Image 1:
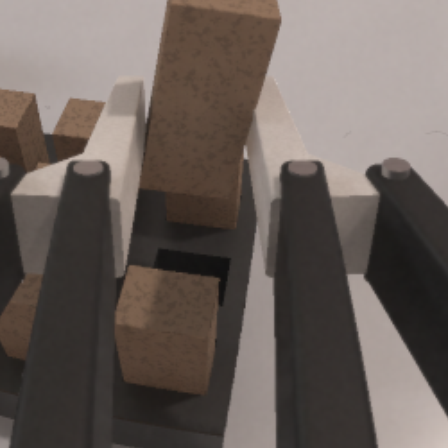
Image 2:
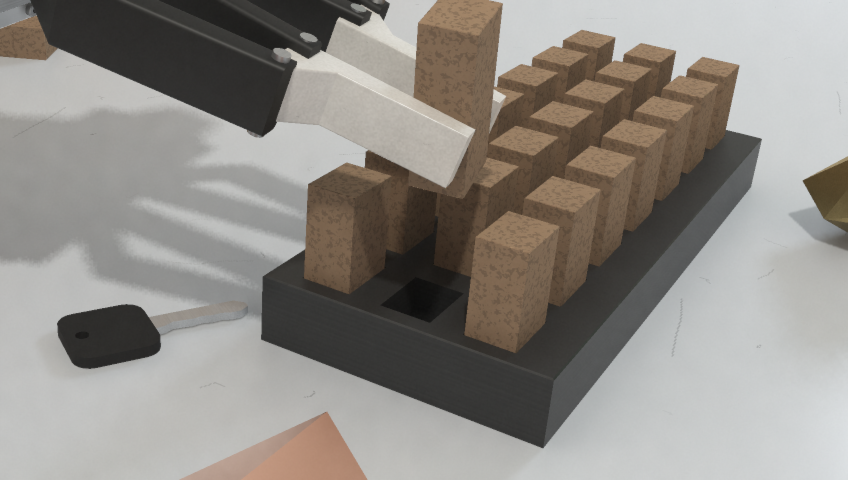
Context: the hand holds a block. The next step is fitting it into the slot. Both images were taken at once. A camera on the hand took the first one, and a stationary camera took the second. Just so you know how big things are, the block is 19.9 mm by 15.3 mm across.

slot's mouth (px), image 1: (189, 276)
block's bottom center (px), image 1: (184, 169)
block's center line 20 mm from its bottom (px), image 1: (199, 103)
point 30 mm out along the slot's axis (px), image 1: (188, 206)
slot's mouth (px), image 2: (422, 299)
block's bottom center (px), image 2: (447, 173)
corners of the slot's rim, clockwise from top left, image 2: (380, 305), (415, 277), (463, 293), (429, 322)
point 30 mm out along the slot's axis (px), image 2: (431, 203)
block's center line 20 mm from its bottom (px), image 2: (453, 109)
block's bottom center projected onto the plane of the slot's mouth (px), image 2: (435, 300)
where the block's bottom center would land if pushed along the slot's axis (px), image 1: (185, 266)

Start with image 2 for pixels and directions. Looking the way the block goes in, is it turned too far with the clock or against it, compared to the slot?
Against it

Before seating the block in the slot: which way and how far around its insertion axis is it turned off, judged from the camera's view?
counterclockwise 10°

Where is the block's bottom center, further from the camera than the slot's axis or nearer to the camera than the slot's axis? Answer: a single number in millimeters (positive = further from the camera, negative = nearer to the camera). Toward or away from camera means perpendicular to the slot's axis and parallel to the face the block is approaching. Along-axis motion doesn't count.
0.0

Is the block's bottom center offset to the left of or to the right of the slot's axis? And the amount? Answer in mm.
3.6 mm right

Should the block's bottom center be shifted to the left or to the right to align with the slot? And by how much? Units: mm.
3.6 mm left

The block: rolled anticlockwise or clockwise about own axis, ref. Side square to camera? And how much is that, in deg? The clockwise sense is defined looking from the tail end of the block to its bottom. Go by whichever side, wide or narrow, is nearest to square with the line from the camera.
16° clockwise

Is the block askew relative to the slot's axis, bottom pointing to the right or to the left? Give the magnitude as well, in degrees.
1° right

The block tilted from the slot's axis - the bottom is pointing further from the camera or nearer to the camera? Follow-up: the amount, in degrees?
10° further

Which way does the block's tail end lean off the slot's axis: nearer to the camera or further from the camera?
nearer
